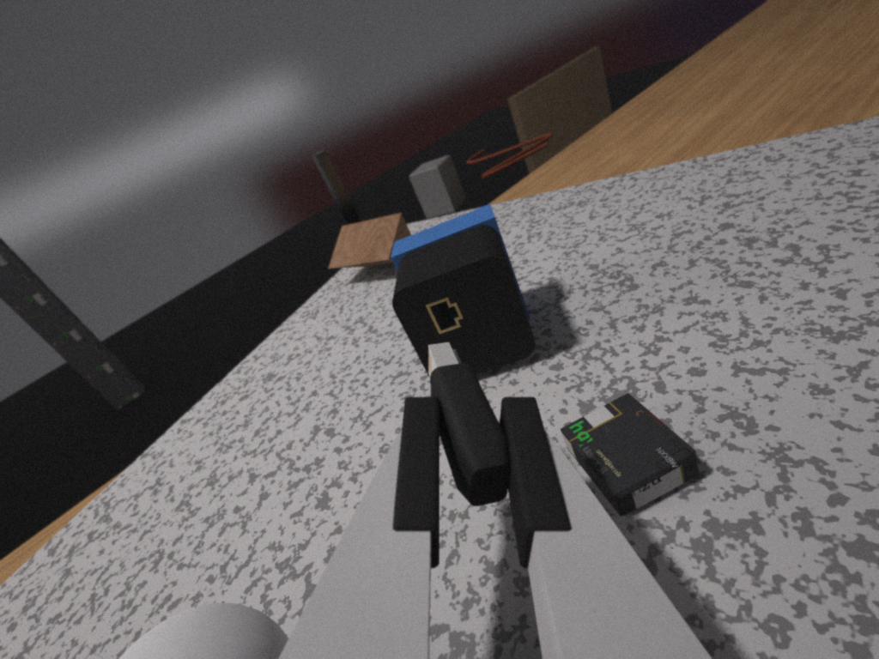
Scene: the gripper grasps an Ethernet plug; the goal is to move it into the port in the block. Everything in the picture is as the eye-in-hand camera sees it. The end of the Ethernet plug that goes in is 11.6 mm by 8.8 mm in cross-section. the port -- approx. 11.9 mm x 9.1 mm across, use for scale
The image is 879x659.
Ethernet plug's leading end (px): [438, 357]
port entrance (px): [443, 316]
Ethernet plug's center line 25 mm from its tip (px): [459, 410]
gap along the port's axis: 34.6 mm
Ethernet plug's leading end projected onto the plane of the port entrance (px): [438, 305]

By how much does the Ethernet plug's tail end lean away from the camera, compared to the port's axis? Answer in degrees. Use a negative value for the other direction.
2

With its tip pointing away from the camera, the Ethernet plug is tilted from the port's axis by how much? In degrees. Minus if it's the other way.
-2

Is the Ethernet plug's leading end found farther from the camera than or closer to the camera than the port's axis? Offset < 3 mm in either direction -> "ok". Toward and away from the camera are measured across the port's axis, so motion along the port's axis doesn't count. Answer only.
closer

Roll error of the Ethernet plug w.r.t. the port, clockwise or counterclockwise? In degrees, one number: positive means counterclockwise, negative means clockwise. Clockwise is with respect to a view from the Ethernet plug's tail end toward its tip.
-22

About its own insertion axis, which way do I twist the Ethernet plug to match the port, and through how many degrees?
Counterclockwise, through 22 degrees.

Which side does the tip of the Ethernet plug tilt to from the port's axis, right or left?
left
